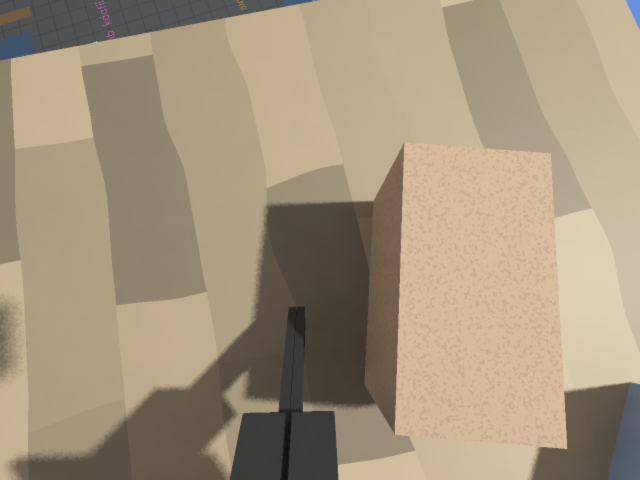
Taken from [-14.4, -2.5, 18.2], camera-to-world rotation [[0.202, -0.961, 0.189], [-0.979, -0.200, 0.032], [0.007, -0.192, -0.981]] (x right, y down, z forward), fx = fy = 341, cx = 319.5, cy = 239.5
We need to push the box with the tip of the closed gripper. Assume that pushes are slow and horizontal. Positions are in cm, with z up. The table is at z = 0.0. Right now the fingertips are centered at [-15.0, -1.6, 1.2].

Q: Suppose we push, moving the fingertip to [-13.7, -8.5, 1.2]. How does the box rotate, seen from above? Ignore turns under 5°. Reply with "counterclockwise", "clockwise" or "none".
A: counterclockwise
